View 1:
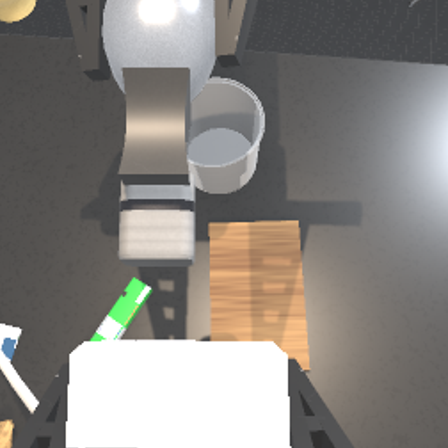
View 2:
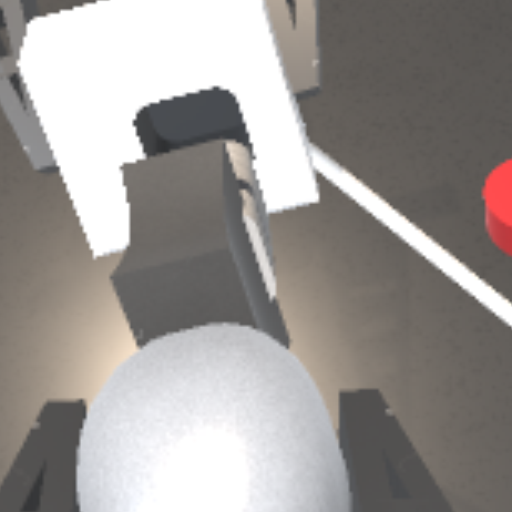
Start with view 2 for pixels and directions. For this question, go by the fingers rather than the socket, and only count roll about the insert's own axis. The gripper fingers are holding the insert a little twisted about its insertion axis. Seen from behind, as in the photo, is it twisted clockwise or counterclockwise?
Counterclockwise

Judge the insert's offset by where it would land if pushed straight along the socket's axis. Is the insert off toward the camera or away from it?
toward

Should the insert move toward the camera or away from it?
away

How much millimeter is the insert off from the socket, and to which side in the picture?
1.6 mm to the right

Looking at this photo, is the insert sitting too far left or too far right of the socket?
It's sitting too far right.

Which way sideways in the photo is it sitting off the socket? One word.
right
